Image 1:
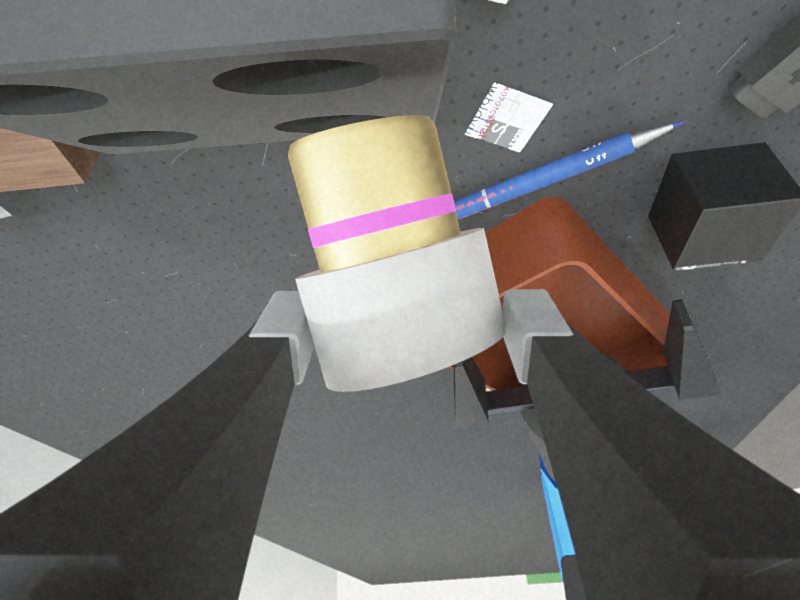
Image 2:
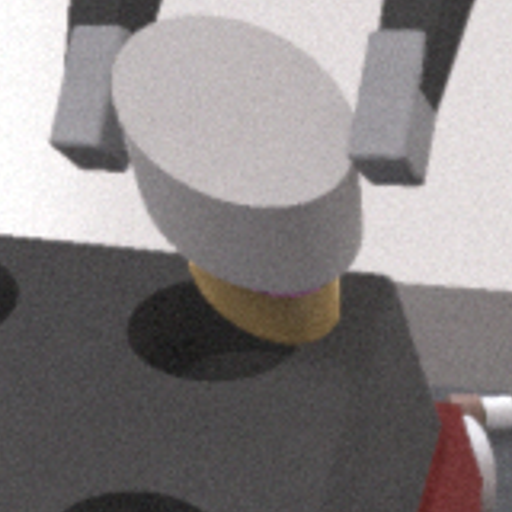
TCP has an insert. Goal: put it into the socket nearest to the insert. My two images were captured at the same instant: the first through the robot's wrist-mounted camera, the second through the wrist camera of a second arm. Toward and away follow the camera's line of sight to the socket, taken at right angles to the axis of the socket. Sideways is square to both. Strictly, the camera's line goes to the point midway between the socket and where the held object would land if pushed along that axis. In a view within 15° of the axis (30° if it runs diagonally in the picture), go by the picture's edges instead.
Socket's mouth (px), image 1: [298, 79]
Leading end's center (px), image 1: [362, 132]
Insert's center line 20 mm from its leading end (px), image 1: [387, 231]
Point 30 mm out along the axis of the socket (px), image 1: [312, 228]
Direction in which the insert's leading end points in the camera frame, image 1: [-0.25, -0.96, -0.15]
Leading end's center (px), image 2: [264, 283]
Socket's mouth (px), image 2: [213, 329]
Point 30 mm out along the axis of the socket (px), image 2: [160, 226]
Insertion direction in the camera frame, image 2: [0.17, 0.47, 0.86]
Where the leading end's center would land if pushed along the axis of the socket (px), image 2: [282, 322]
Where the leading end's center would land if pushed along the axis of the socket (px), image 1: [357, 69]
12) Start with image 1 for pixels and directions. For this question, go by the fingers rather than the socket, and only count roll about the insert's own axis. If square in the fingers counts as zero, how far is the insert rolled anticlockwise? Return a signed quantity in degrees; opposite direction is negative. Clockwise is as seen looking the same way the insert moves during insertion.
-28.4
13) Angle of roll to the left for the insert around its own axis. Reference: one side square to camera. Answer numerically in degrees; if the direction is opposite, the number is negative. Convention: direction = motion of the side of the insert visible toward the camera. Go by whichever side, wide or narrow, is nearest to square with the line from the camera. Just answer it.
-25.7
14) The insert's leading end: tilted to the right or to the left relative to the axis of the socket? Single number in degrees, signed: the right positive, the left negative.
-10.2
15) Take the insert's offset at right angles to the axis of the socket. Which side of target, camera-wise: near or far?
Near.
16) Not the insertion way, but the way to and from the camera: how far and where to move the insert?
5 mm farther from the camera
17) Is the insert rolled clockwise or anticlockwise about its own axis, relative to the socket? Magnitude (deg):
28.3 degrees clockwise
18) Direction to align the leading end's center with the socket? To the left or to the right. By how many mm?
12 mm left
